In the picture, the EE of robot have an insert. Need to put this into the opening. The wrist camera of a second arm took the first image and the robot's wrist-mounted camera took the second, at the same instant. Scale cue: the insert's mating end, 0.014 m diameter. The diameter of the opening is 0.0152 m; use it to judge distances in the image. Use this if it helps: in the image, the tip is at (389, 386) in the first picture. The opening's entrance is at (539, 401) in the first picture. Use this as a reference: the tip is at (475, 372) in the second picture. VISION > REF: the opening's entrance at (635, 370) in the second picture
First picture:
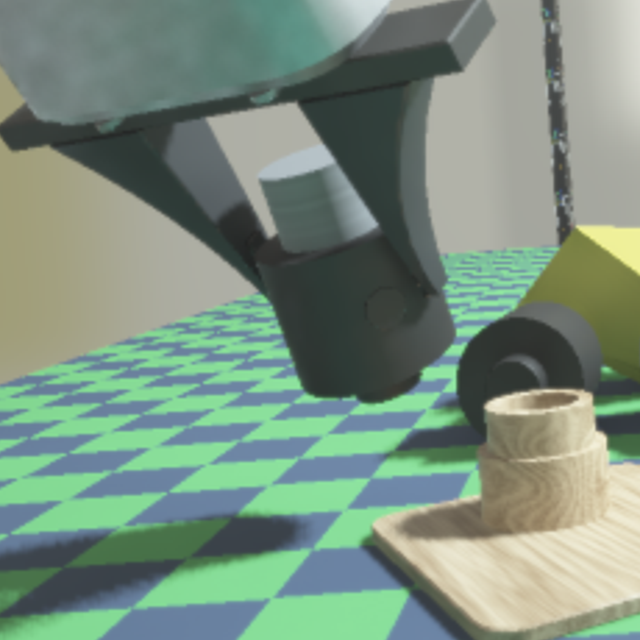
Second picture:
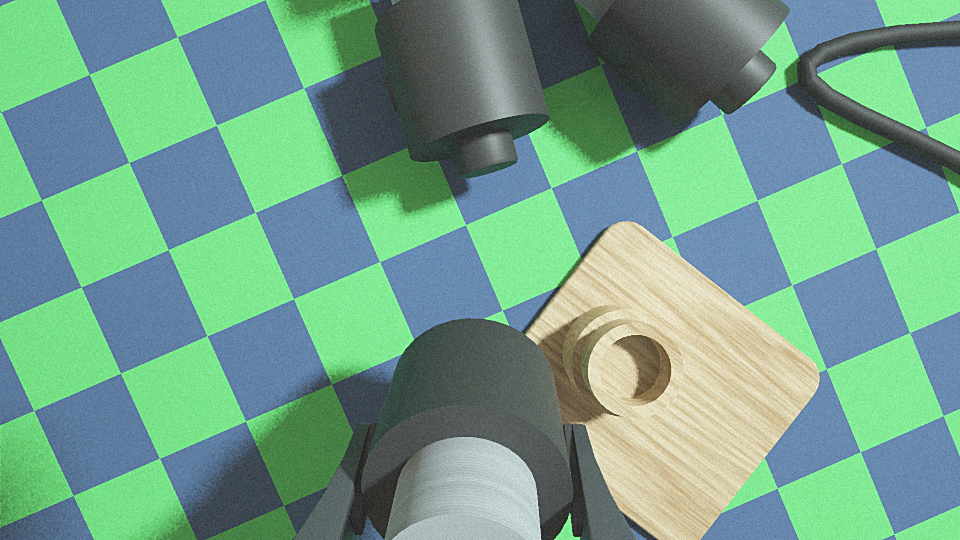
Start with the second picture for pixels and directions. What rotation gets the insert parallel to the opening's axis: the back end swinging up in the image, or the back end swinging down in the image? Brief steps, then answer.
Tip at (475, 372)
30 mm back along its center line: (468, 472)
If it were straight, that would be at (477, 413)
The difference has a component of 63.1 px down in the image
At about 6.35 px/mm, that's 63.1 / 6.35 = 9.9 mm
Its back end leans asin(9.9 / 30) = 19° that way, so its tip points up in the image
So: Up
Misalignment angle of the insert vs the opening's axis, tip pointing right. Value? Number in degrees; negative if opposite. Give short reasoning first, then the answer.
Tip at (475, 372)
30 mm back along its center line: (468, 472)
If it were straight, that would be at (477, 413)
The difference has a component of 9.2 px left
At about 6.41 px/mm, that's 9.2 / 6.41 = 1.4 mm
Its back end leans asin(1.4 / 30) = 3° that way, so its tip points right
So: 3
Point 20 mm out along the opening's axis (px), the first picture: (531, 295)
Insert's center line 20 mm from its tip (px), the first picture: (359, 297)
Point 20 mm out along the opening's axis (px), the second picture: (668, 393)
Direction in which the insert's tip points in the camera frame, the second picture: [0.03, -0.36, 0.93]
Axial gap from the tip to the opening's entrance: 2.3 mm
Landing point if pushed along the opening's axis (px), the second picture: (474, 370)
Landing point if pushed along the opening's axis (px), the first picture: (390, 397)
